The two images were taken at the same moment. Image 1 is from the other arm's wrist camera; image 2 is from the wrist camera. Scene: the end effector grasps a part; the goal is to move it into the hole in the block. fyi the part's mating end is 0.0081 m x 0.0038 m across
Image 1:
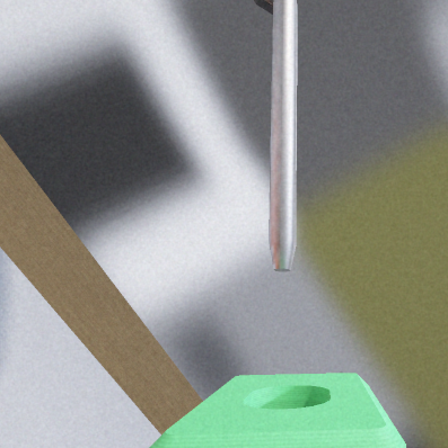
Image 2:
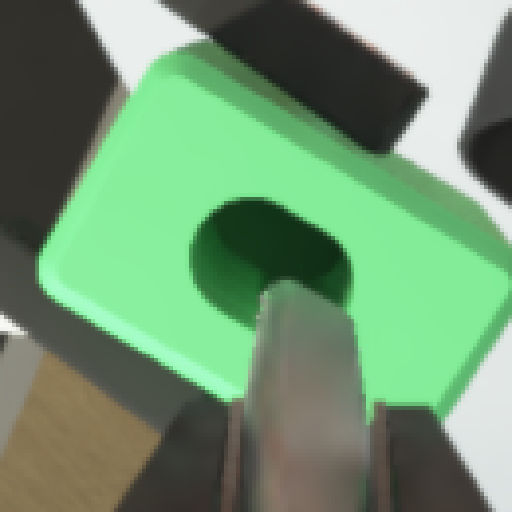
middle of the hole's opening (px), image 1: (288, 395)
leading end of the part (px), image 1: (282, 270)
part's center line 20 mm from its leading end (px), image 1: (284, 145)
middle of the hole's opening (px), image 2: (271, 271)
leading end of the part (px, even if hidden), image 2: (309, 309)
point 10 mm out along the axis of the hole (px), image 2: (268, 290)
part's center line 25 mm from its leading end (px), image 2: (308, 373)
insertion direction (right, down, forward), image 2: [0.07, -0.26, 0.96]
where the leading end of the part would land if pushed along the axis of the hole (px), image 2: (310, 275)
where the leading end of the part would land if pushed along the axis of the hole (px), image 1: (280, 391)
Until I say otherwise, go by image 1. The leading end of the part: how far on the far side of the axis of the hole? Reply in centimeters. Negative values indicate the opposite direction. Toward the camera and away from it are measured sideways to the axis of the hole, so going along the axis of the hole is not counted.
0.3
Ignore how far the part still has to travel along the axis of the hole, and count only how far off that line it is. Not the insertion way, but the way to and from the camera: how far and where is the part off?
3 mm too far from the camera
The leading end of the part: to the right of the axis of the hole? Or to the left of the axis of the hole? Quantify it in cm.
0.1 cm left
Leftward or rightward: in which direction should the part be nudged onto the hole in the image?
Rightward
